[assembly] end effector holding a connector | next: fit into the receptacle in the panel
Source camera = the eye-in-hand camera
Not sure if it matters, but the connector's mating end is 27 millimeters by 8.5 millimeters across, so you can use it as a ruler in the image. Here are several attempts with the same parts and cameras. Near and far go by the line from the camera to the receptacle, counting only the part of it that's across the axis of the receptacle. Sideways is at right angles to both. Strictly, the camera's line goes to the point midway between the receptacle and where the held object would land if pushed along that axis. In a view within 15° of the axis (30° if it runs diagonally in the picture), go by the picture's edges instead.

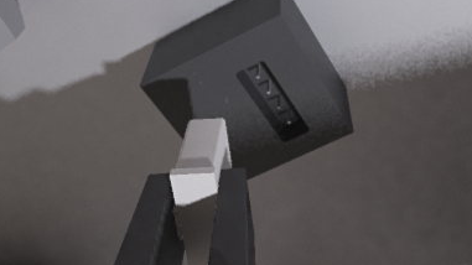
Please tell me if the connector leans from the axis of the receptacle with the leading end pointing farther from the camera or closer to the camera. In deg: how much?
0.8 degrees farther
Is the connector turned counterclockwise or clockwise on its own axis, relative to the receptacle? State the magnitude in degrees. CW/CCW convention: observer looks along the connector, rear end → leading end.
24.9 degrees clockwise
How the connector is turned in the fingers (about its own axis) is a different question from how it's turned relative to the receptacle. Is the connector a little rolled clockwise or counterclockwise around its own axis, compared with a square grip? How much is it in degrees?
0.0 degrees
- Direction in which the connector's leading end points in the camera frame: [-0.02, -0.47, 0.88]

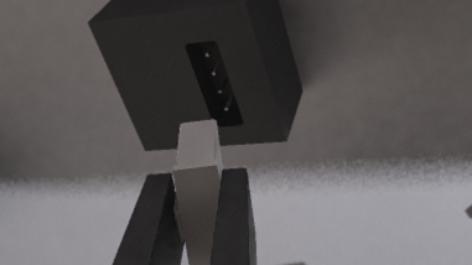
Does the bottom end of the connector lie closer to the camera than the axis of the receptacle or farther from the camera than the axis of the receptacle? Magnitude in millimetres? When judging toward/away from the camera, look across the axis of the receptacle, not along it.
4.6 mm farther
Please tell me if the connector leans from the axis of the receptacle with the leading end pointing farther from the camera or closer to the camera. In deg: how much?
15.6 degrees farther
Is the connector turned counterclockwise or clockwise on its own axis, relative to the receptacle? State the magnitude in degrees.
9.4 degrees clockwise
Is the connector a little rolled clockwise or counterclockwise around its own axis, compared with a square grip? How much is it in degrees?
0.2 degrees clockwise
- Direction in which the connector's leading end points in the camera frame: [-0.15, -0.39, 0.91]

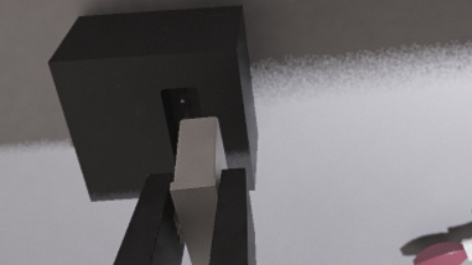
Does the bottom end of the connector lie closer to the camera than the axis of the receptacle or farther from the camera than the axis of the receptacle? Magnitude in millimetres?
2.6 mm closer
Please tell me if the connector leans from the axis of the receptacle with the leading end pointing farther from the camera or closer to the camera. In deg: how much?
8.0 degrees closer
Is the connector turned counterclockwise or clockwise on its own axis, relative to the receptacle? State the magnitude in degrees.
0.0 degrees
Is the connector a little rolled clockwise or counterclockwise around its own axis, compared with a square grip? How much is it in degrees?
0.2 degrees clockwise
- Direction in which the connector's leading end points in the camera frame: [-0.09, -0.62, 0.78]

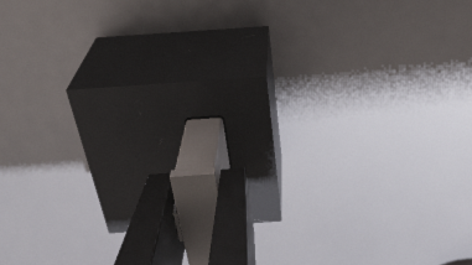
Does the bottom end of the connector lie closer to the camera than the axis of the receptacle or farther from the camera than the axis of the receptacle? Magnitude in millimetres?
0.0 mm
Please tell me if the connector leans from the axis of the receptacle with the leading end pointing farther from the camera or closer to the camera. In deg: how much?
0.0 degrees
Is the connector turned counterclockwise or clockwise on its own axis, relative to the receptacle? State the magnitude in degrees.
0.0 degrees
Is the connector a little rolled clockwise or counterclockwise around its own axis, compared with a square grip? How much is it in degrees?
0.0 degrees
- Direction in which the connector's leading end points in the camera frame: [-0.04, -0.49, 0.87]

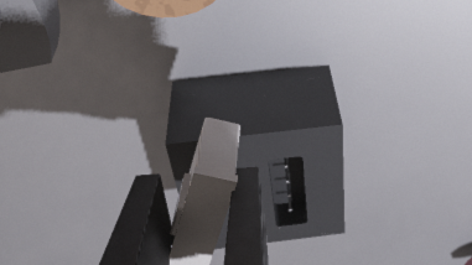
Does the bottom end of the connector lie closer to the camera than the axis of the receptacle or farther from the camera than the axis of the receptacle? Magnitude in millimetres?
21.1 mm closer
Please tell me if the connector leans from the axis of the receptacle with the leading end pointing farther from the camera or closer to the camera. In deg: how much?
6.8 degrees farther
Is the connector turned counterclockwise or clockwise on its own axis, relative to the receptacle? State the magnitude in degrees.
21.0 degrees clockwise
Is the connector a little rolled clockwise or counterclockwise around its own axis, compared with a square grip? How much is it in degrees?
21.0 degrees clockwise
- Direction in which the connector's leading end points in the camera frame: [-0.04, -0.49, 0.87]

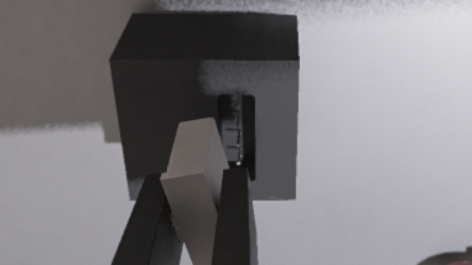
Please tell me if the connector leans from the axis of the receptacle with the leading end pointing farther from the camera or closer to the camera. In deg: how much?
0.2 degrees farther
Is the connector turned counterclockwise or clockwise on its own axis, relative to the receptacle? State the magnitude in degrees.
11.8 degrees counterclockwise
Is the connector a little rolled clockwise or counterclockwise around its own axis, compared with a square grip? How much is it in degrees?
6.7 degrees counterclockwise
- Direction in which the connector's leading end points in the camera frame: [-0.04, -0.48, 0.87]

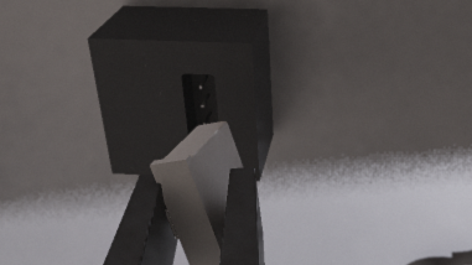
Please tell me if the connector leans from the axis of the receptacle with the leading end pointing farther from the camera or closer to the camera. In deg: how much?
0.8 degrees farther
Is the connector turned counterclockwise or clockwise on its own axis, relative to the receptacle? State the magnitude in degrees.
17.8 degrees counterclockwise
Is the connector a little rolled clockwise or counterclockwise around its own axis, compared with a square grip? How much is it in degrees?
13.8 degrees counterclockwise
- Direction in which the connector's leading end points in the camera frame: [0.28, -0.32, 0.91]

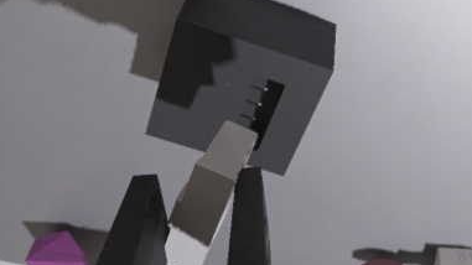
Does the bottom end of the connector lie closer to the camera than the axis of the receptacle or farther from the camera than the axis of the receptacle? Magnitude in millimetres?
7.6 mm closer
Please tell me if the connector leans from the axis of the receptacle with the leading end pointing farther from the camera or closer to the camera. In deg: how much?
9.8 degrees farther
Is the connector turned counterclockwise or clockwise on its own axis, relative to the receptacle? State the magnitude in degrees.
0.1 degrees clockwise
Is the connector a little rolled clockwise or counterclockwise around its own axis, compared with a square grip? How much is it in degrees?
24.7 degrees clockwise
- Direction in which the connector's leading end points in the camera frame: [0.17, -0.37, 0.91]
